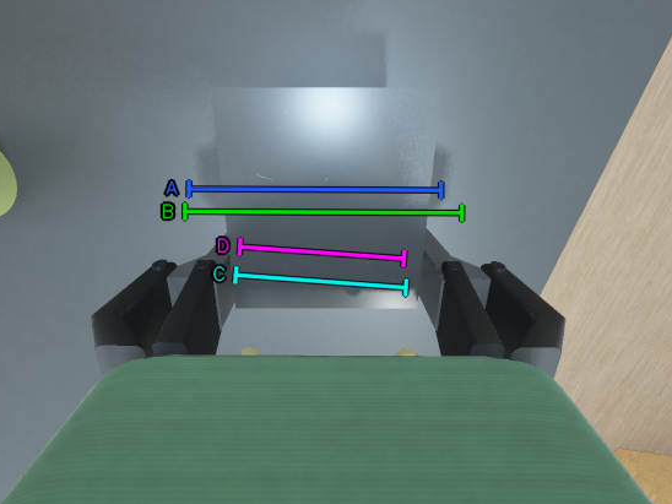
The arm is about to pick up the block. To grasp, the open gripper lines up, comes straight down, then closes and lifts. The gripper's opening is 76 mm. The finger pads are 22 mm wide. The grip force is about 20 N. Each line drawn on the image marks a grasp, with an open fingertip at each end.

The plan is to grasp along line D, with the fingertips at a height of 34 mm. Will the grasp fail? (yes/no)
no
